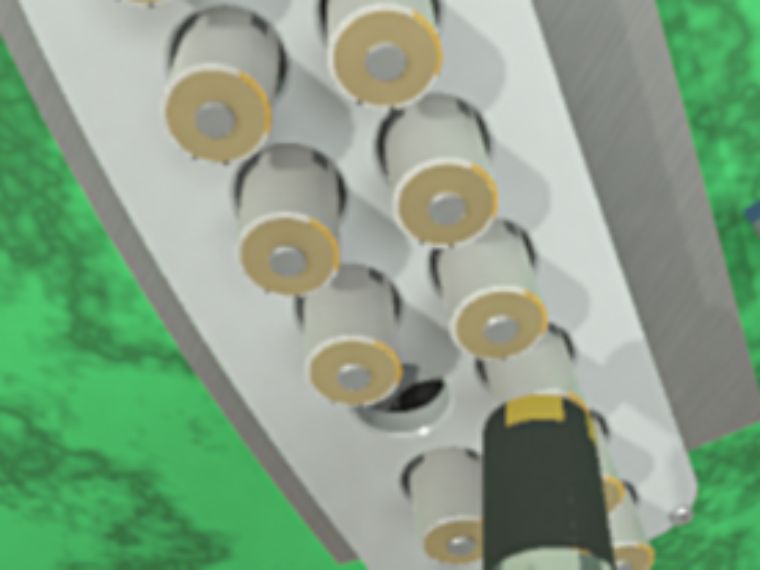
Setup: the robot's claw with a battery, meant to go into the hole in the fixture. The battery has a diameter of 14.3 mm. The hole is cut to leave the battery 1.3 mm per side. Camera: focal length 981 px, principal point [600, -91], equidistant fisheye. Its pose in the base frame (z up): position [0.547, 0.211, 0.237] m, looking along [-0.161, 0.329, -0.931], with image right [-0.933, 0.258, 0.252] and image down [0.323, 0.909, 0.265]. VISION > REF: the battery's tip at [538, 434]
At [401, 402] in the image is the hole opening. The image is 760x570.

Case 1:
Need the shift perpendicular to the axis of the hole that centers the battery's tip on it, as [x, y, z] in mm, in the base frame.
[23.8, 22.2, 0.0]
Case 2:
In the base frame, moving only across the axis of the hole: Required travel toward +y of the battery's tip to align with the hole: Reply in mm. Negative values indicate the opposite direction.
22.2
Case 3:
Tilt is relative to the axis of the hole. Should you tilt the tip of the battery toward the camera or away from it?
toward
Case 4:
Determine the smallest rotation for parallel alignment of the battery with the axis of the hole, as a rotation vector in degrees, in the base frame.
[-8, -7, 0]
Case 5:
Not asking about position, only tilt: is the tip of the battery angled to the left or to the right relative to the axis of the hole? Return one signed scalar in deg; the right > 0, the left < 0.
9
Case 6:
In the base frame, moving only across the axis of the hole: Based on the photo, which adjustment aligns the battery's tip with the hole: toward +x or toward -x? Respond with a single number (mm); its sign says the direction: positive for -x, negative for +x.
-23.8
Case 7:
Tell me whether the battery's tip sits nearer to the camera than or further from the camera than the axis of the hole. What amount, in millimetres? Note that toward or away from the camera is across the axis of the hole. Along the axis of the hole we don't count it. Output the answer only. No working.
Nearer, 26.6 mm
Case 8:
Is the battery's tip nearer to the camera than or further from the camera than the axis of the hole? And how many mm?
Nearer, 26.6 mm
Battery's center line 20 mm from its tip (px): [547, 546]
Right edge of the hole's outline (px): [450, 394]
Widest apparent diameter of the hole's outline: 98 px
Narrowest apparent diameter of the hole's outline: 69 px
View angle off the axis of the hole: 44°
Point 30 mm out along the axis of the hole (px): [421, 534]
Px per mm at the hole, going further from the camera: 4.1
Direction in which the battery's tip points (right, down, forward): [-0.10, -0.18, 0.98]
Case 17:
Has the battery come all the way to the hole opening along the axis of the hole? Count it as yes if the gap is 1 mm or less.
No
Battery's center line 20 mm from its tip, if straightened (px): [576, 552]
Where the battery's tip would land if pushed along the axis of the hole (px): [490, 265]
